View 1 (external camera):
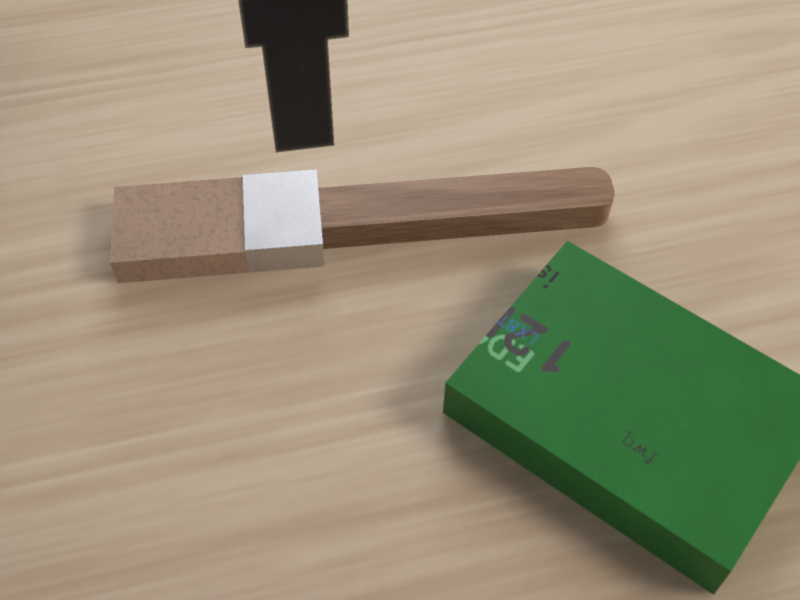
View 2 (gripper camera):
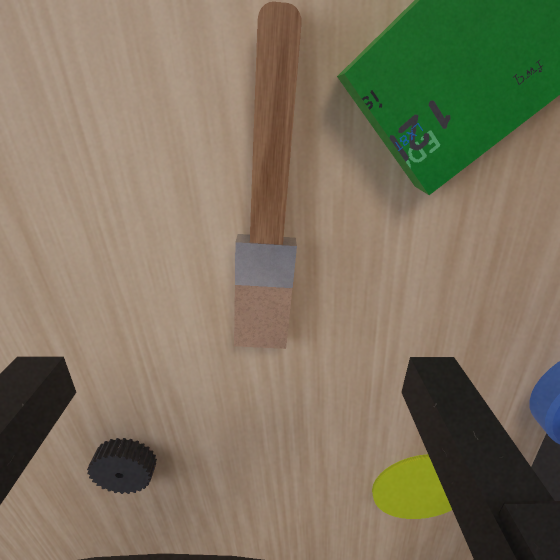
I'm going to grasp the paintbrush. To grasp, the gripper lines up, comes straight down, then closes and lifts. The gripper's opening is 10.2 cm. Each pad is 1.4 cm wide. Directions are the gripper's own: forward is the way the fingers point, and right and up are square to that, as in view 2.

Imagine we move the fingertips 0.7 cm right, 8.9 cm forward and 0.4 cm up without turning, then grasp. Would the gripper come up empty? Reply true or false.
true

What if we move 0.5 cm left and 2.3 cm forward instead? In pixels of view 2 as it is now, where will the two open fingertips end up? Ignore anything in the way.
[90, 327] and [369, 328]

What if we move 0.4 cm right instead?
[86, 372] and [418, 373]
